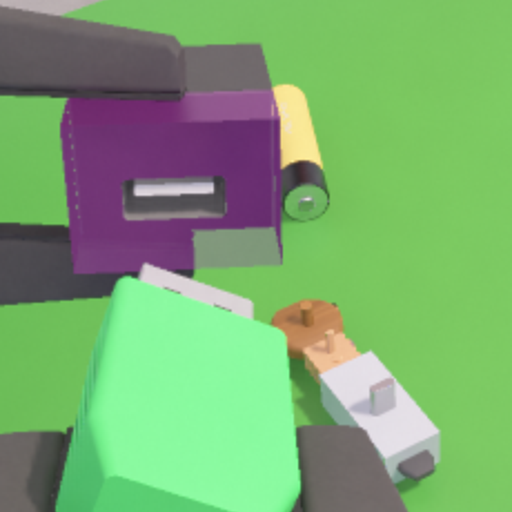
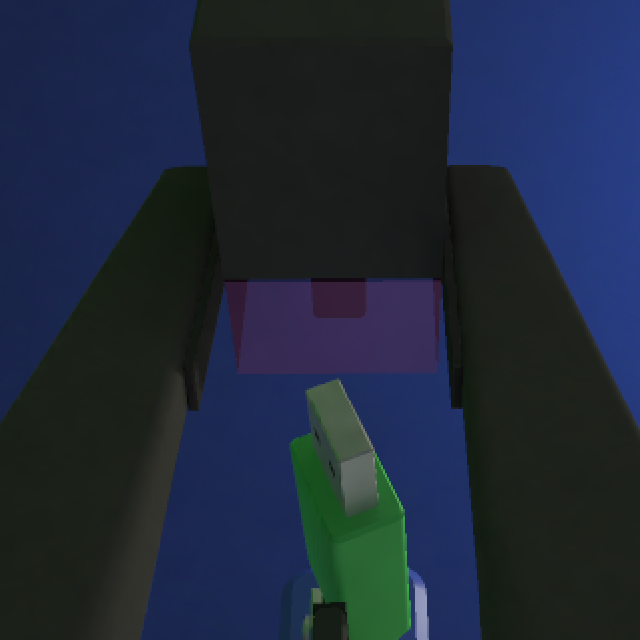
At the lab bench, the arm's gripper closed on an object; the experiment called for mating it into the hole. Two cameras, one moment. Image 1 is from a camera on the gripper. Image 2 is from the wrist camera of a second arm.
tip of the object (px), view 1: [191, 300]
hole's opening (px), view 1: [174, 198]
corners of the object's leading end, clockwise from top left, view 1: [143, 262], [253, 300], [237, 337], [129, 300]
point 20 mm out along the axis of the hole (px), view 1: [175, 260]
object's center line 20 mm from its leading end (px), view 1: [185, 382]
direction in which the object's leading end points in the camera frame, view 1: [-0.02, -0.46, 0.89]
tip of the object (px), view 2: [338, 418]
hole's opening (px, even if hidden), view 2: [340, 270]
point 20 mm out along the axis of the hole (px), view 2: [345, 387]
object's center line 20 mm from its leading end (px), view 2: [349, 510]
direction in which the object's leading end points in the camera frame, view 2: [-0.03, -0.74, -0.67]
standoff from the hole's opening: 28.4 mm
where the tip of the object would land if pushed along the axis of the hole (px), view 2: [330, 258]
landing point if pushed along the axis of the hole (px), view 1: [187, 206]
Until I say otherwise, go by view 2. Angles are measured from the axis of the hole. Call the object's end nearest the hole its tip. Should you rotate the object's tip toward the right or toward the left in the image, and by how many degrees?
Toward the right, 2°
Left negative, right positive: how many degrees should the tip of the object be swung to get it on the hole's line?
2°
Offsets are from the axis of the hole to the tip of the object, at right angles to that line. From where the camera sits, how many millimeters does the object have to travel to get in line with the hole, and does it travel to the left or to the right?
1.0 mm, to the right
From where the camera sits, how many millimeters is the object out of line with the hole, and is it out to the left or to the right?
1.0 mm, to the left
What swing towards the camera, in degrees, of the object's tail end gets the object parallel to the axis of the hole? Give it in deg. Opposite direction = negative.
-2
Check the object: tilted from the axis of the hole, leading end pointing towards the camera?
no
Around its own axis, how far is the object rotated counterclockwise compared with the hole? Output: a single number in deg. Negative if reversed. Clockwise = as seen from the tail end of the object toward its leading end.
-22
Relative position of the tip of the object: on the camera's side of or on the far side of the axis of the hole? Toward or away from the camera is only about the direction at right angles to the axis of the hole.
far side
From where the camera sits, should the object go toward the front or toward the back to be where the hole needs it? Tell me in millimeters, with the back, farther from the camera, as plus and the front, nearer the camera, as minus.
-1.6 mm
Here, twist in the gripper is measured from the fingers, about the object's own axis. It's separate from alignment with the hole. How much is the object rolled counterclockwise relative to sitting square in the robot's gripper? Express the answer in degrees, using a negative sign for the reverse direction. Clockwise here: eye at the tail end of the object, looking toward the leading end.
-21
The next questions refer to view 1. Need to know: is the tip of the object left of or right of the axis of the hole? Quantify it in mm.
1.6 mm right
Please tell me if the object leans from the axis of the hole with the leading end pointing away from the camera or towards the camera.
away
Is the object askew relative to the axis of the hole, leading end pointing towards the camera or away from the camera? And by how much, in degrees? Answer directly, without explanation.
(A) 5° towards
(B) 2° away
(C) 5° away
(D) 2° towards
B
